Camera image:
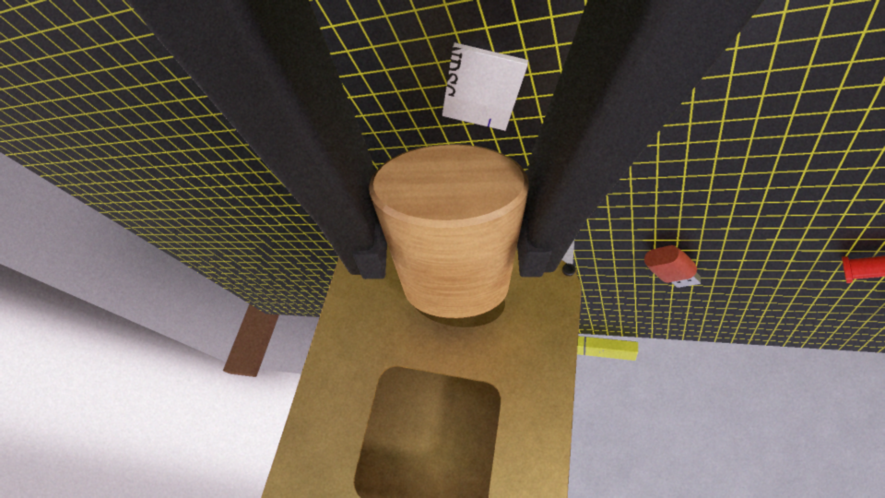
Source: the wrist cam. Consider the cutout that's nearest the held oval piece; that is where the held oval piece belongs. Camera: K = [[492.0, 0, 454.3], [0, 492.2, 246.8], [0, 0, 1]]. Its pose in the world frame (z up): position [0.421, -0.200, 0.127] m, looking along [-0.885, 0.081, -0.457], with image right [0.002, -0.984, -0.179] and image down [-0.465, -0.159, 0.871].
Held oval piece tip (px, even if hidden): (456, 288)
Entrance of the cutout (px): (456, 297)
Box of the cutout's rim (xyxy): [409, 270, 505, 327]
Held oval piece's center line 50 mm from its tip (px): (451, 220)
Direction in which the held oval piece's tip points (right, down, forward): [0.03, 0.43, 0.90]
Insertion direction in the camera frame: [0.00, 0.46, 0.89]
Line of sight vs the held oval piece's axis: 21°
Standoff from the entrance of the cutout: 13 mm
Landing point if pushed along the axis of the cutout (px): (456, 302)
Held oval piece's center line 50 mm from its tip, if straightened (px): (457, 212)
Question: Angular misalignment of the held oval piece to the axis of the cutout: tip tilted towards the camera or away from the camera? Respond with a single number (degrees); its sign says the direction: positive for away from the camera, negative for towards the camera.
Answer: 2
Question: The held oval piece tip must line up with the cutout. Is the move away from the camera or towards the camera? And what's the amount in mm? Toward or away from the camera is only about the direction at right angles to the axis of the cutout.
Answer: Away, 2 mm
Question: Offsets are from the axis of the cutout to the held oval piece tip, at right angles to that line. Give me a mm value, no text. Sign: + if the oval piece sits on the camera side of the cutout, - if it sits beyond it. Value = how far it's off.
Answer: 2
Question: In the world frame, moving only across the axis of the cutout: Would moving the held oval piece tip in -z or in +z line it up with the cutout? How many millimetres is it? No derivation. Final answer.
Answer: -z, 2 mm
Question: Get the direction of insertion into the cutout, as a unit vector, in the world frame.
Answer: [-1.00, 0.00, 0.00]
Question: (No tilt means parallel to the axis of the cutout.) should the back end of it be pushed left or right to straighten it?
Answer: right
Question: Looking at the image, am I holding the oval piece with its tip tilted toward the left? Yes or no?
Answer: No
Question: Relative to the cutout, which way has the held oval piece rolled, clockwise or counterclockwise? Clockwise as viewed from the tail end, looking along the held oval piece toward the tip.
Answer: Counterclockwise
